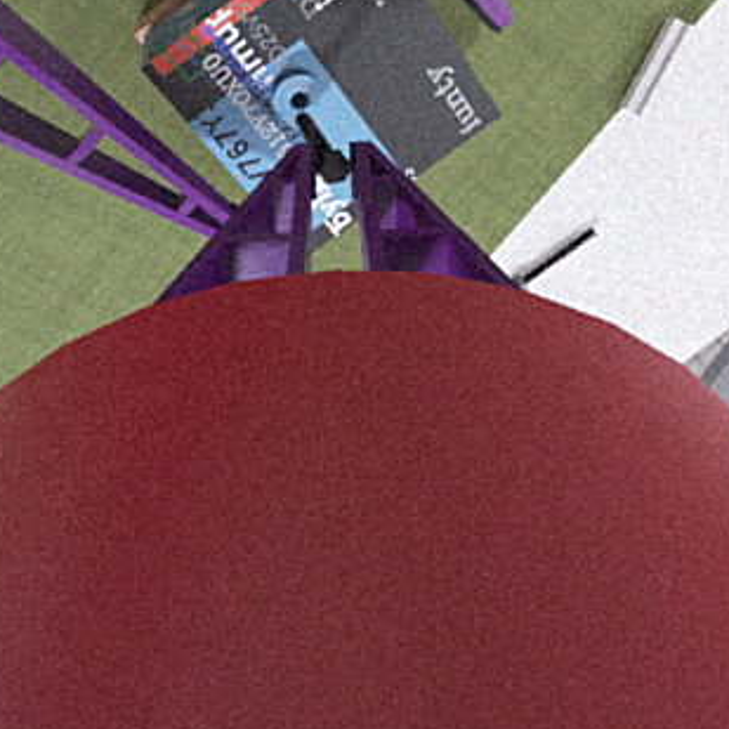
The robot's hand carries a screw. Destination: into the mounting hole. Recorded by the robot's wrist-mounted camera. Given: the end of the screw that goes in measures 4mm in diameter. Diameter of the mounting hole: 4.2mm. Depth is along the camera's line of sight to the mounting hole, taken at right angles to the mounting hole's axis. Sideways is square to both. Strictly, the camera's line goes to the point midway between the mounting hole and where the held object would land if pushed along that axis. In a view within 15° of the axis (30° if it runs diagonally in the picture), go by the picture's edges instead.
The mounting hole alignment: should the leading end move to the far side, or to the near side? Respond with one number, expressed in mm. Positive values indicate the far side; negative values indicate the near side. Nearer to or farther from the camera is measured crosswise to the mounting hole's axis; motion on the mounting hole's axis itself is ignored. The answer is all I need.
-2.7
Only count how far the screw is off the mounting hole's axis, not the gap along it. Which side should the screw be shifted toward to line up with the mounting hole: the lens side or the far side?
the lens side
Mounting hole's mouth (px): (299, 101)
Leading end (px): (302, 119)
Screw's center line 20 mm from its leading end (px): (322, 150)
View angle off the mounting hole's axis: 21 degrees
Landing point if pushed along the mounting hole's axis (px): (300, 113)
